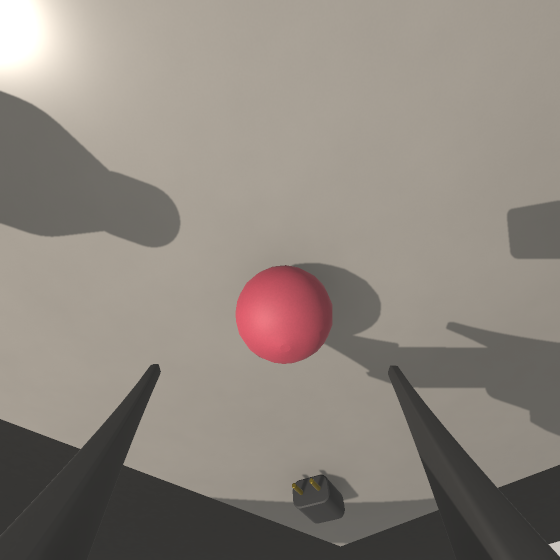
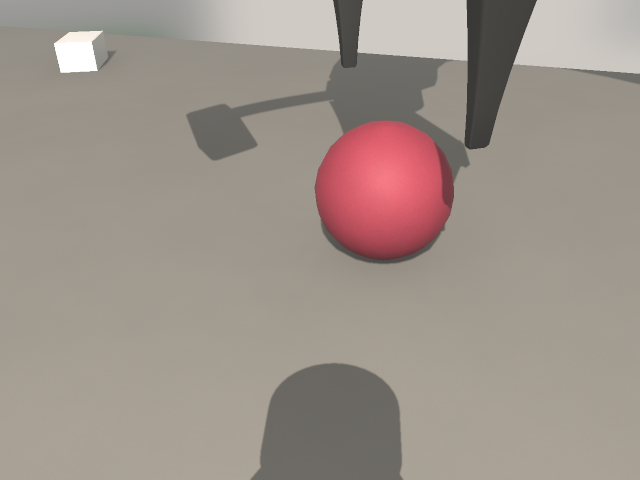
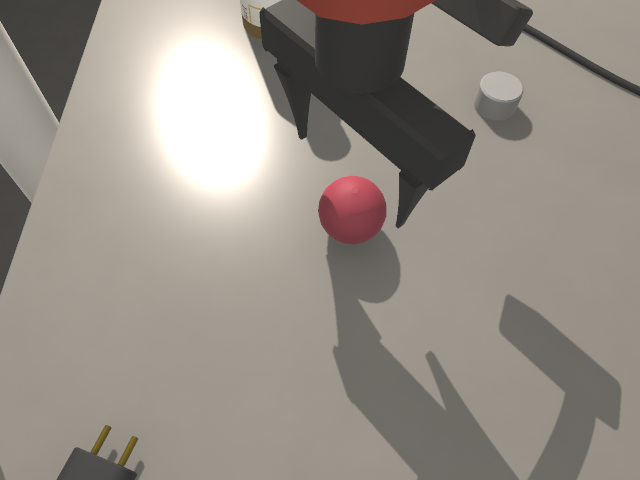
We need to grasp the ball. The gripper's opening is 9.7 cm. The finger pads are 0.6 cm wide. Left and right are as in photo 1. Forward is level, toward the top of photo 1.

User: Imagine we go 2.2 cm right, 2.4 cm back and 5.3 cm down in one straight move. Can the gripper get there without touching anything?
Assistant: Yes
